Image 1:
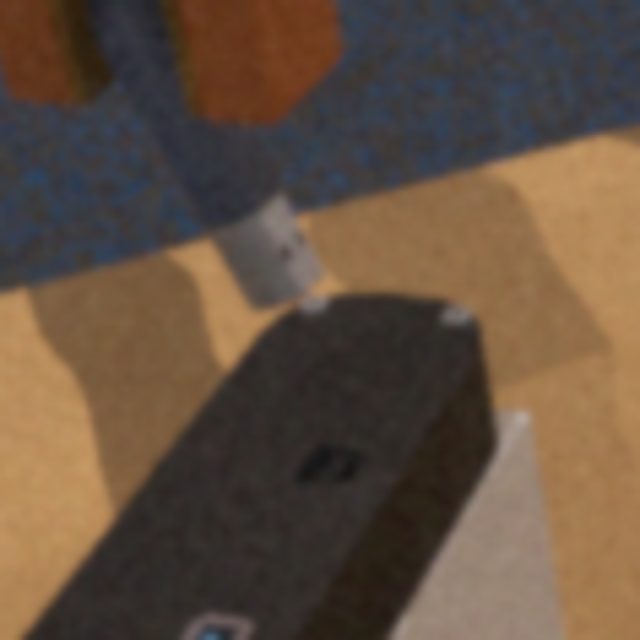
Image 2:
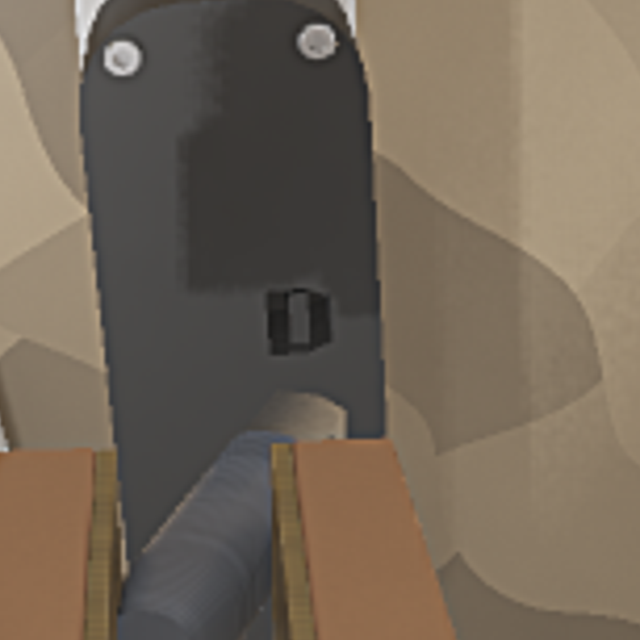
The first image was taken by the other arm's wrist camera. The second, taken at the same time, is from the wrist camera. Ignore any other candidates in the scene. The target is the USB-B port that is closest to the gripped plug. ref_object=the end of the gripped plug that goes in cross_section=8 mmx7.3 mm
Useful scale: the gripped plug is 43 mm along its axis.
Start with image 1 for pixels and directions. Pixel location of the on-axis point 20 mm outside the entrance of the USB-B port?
(303,336)

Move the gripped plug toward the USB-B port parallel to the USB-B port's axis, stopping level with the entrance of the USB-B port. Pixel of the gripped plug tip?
(329,462)

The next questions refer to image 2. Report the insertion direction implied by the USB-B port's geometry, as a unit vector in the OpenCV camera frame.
[-0.03, -0.33, 0.94]

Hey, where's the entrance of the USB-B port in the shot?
(299,321)

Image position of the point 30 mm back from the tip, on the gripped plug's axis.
(209,572)

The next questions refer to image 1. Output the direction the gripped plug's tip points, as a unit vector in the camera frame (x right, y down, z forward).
[0.38, 0.85, 0.37]

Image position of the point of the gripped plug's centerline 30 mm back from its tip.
(171,75)

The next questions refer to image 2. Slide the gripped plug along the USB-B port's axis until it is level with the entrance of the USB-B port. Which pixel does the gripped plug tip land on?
(294,317)

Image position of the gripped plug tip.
(312,429)

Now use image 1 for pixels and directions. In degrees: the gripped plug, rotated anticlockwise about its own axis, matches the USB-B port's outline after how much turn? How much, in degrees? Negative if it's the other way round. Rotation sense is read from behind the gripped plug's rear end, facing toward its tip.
3

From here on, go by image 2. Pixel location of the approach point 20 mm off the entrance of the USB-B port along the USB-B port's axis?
(313,404)

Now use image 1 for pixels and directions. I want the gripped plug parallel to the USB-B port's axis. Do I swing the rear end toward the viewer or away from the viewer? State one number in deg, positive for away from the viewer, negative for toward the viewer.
-16

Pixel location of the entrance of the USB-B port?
(332,465)

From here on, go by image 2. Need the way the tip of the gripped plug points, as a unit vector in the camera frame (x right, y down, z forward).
[0.35, -0.26, 0.90]

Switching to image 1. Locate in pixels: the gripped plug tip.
(292,292)
